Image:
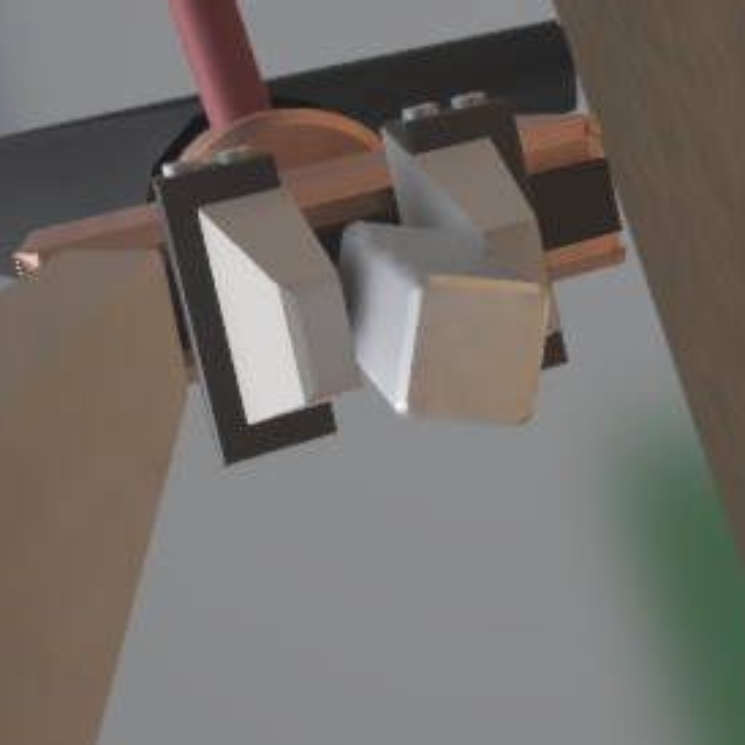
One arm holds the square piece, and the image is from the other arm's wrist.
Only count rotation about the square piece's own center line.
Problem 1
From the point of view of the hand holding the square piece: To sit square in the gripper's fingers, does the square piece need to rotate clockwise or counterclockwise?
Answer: Clockwise
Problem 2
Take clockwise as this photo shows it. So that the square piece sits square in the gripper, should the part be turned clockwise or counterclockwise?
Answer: Counterclockwise
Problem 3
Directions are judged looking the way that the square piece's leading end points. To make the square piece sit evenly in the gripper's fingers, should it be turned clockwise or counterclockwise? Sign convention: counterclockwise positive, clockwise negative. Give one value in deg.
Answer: -20
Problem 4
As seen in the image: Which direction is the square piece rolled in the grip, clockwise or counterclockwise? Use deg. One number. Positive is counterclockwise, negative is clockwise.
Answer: -20
